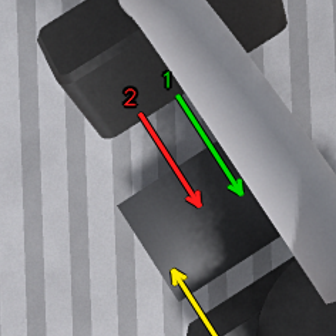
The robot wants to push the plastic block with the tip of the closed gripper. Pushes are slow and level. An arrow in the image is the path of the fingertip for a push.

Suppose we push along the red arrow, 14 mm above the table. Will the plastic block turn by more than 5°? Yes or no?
No
